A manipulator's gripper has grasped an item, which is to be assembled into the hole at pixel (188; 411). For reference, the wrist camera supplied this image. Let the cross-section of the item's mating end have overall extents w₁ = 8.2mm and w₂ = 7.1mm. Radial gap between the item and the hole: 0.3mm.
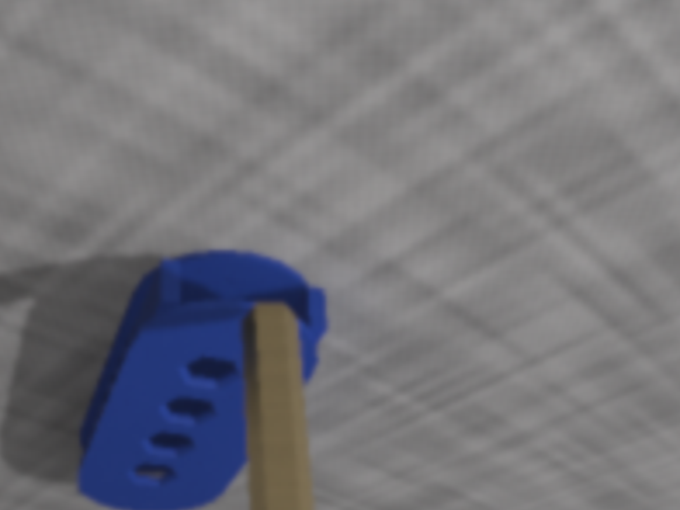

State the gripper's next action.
Tilt the item's tail end 8° to the far side, pivoting on its tip. Turn it 20° clockwise, as seen from its tail end. Shift the item 13 mm left and 34 mm to the far side. Then push it straight in.

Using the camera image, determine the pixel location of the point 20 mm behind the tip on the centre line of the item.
(276, 426)

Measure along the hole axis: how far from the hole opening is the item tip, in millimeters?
3 mm

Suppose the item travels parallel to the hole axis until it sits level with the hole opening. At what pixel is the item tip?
(268, 298)

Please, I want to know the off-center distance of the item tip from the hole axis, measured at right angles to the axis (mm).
36 mm
